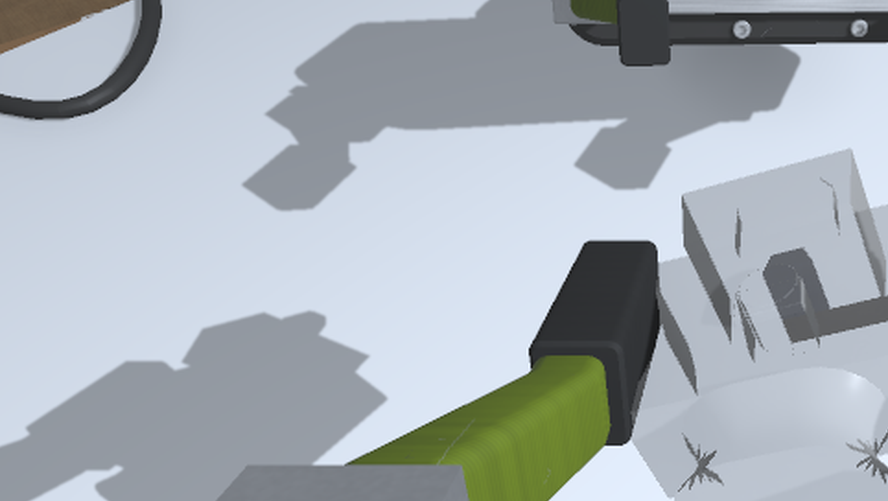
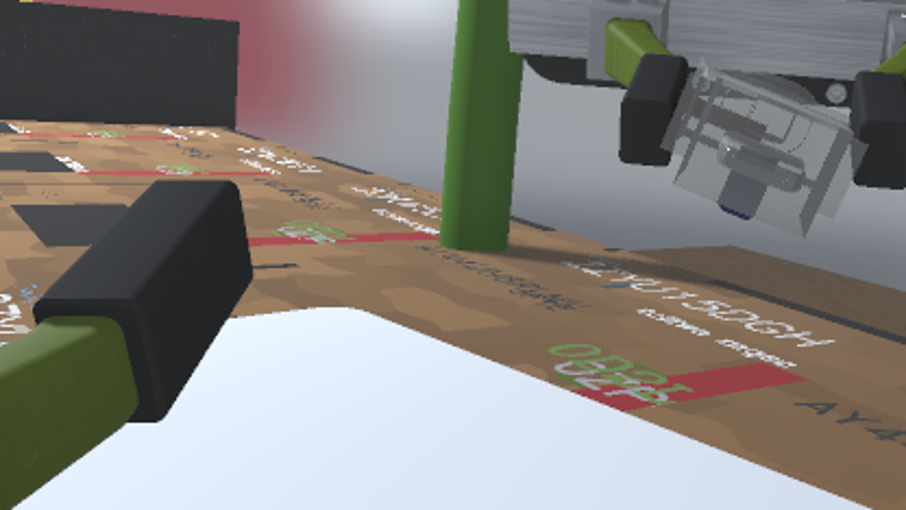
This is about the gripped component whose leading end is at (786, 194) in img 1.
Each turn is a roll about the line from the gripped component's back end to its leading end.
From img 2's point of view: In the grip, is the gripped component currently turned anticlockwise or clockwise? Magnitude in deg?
18° clockwise

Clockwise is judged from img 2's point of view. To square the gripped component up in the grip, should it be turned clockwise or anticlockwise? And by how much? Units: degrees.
18° anticlockwise

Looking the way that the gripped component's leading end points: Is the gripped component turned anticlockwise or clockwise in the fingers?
Anticlockwise

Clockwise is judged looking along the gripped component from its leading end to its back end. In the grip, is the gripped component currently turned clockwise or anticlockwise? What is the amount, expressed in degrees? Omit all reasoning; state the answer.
18° clockwise
